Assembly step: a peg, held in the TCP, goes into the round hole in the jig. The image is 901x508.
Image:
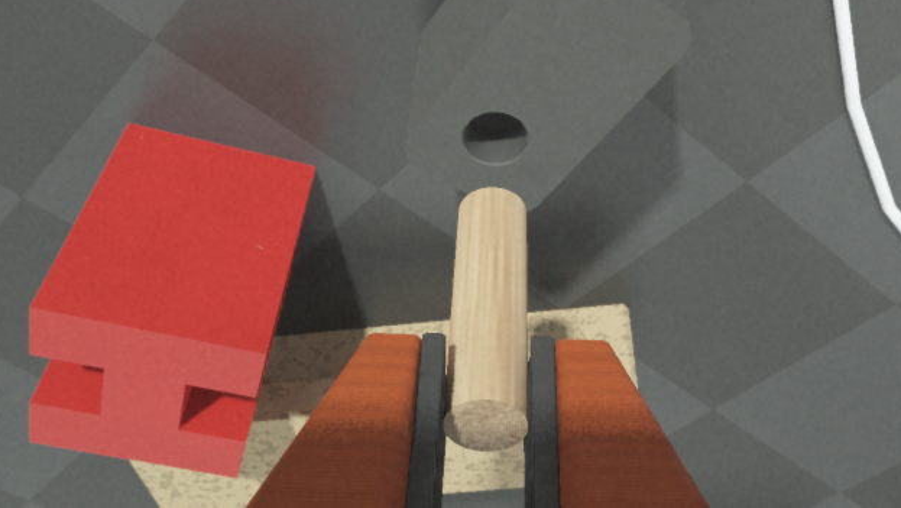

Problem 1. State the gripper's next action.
It's lined up and straight, so slide it straight in.
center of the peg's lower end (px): (492, 213)
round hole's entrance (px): (495, 139)
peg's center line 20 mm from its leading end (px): (488, 338)
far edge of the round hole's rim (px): (494, 164)
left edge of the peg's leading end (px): (458, 212)
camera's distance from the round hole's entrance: 13.2 cm
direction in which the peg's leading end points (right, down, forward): [0.02, -0.60, 0.80]
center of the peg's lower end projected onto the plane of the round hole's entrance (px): (495, 139)
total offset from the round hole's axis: 0.0 mm
